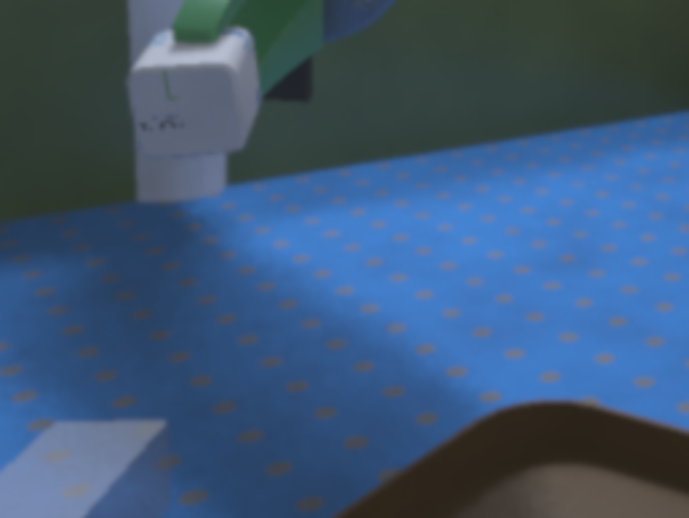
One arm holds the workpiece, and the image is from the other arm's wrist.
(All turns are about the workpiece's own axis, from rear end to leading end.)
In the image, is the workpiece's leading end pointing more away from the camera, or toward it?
toward

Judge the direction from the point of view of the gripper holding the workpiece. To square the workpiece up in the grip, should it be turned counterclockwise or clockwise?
counterclockwise

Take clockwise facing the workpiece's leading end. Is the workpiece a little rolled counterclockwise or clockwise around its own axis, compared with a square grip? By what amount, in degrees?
6 degrees counterclockwise

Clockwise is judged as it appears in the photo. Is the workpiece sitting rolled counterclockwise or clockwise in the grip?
counterclockwise
